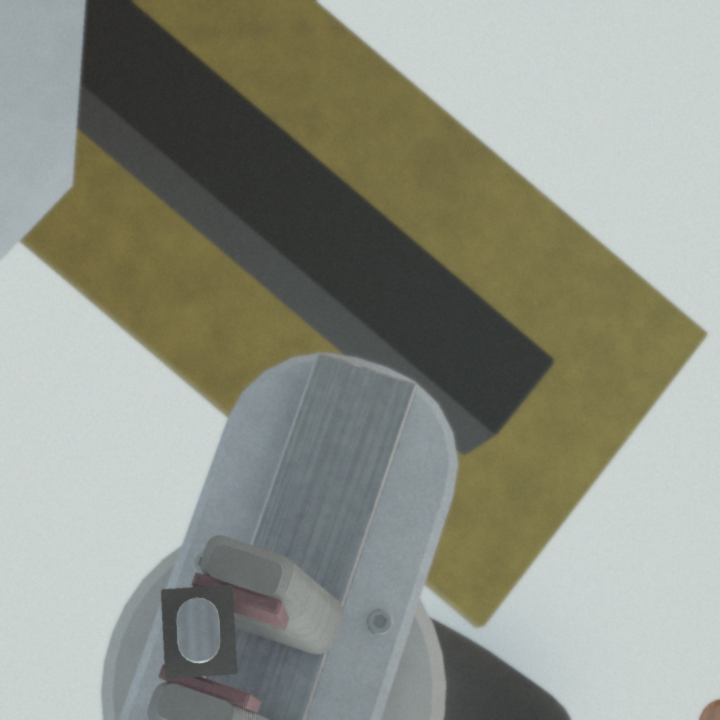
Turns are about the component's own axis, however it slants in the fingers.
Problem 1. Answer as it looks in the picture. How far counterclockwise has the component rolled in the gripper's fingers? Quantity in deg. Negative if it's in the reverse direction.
23
